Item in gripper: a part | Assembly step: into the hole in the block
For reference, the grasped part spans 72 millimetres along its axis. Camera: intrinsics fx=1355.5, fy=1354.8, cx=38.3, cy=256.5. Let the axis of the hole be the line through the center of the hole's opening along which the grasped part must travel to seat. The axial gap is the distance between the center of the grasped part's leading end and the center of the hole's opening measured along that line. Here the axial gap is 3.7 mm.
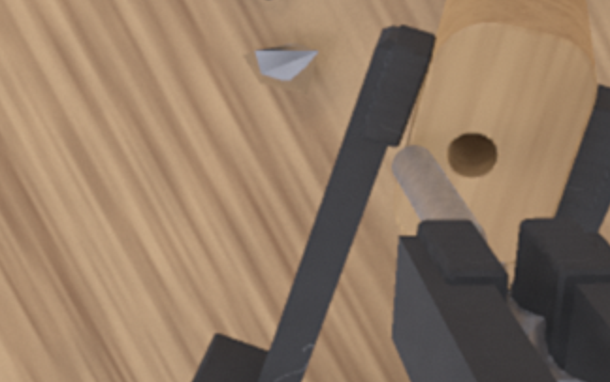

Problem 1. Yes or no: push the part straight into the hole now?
No. Swing the part's tail end 15° left and 3° farther from the camera, pivoting on its leading end. Shift the part 8 mm right and 1 mm closer to the camera. Then guide it straight in.
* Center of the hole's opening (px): [472, 155]
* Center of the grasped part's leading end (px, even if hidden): [412, 163]
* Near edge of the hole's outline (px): [476, 133]
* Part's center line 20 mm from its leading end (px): [442, 210]
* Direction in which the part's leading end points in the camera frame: [0.05, -0.38, 0.92]
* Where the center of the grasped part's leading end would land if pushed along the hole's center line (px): [414, 155]
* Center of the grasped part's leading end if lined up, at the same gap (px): [471, 164]
